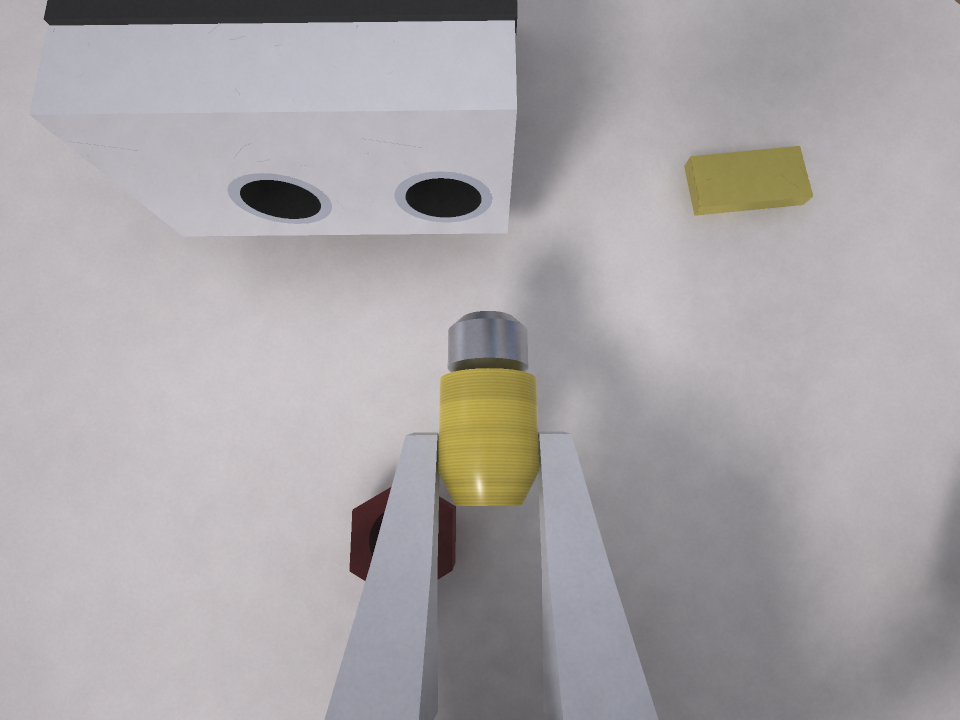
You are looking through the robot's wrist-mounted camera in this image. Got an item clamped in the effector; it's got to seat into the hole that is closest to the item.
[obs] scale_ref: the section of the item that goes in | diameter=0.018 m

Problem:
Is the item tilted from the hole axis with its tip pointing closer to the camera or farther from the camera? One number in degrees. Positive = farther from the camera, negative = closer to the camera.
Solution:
3
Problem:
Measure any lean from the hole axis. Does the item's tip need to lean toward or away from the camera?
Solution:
It needs to lean toward the camera.
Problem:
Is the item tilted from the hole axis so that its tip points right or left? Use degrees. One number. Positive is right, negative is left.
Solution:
0
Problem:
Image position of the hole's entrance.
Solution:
[443, 199]
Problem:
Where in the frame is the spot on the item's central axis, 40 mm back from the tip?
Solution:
[488, 501]
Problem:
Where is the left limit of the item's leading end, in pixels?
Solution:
[460, 320]
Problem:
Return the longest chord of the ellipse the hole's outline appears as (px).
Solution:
76 px
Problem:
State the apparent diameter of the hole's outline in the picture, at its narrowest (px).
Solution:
39 px
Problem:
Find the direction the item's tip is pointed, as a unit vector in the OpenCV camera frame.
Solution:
[-0.01, -0.96, 0.26]
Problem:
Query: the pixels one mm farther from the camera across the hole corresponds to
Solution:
2.2
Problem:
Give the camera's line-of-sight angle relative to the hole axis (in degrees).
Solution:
60 deg
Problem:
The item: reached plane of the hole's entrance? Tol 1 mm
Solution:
No
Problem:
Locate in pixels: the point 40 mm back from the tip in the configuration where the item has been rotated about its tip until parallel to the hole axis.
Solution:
[489, 501]
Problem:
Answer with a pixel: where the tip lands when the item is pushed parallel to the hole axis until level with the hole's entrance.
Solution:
[486, 198]
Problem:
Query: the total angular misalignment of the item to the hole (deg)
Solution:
3 deg
